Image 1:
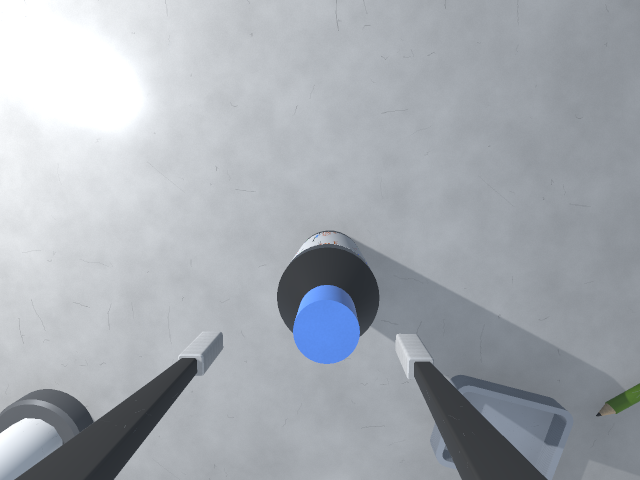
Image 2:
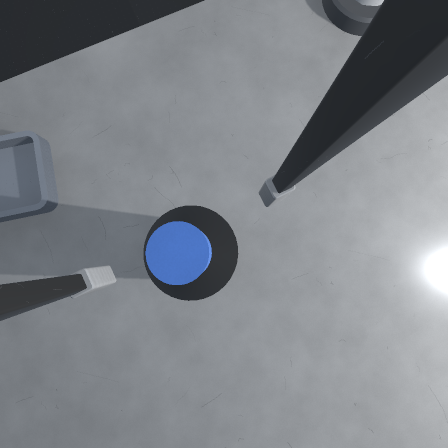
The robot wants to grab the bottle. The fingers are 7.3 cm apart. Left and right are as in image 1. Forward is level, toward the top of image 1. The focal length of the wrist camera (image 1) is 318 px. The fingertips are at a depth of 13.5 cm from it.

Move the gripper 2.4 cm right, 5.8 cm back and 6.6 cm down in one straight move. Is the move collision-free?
Yes.

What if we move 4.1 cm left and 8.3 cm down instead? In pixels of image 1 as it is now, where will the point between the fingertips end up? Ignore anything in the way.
(258, 288)

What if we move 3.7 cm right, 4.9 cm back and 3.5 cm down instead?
(381, 401)
